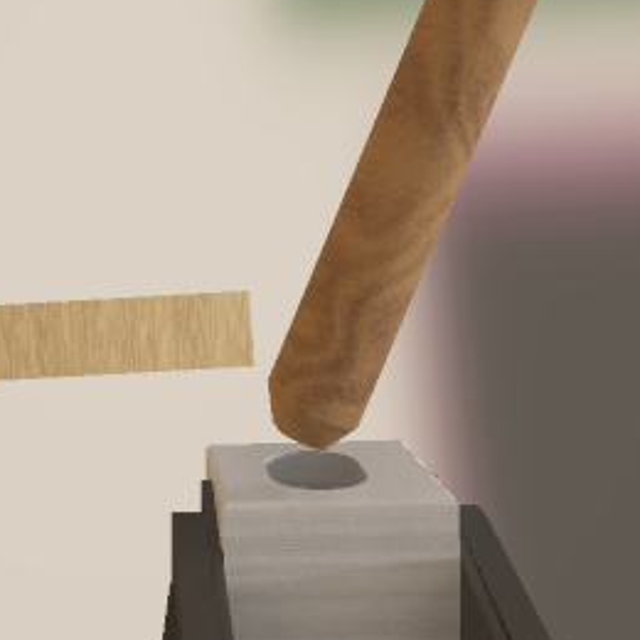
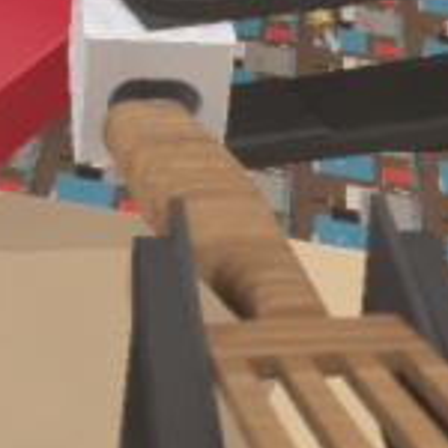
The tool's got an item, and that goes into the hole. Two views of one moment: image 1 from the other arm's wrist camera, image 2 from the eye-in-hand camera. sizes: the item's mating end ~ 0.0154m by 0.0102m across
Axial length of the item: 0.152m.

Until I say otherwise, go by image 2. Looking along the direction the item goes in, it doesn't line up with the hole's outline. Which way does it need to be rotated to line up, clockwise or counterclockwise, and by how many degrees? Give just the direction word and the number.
clockwise 4
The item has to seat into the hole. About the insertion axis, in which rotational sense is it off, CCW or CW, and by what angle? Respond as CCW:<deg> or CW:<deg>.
CCW:4
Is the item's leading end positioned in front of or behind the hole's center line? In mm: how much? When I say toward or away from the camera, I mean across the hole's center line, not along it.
1.1 mm behind
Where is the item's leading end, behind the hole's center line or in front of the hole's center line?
Behind
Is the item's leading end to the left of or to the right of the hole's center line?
Left
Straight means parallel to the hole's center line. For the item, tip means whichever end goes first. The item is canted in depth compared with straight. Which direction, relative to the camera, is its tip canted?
Away from the camera
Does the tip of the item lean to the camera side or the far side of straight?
It leans to the far side, by 23°.
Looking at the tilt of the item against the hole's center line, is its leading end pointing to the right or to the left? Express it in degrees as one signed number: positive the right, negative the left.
-6
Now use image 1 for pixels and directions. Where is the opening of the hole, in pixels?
(314, 469)
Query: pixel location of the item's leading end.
(298, 434)
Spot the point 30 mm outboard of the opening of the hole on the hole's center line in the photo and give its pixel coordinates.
(310, 214)
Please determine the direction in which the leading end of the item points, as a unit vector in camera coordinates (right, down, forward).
[-0.37, 0.93, 0.07]
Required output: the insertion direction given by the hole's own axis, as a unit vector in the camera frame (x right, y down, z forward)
[0.02, 1.00, 0.05]
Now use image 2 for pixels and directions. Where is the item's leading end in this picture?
(144, 126)
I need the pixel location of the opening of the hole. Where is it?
(155, 107)
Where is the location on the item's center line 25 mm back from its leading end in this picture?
(164, 153)
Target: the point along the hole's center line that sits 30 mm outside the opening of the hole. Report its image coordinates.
(171, 213)
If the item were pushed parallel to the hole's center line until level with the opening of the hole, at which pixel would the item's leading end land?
(142, 115)
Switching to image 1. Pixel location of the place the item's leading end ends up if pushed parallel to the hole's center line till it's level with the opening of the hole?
(299, 464)
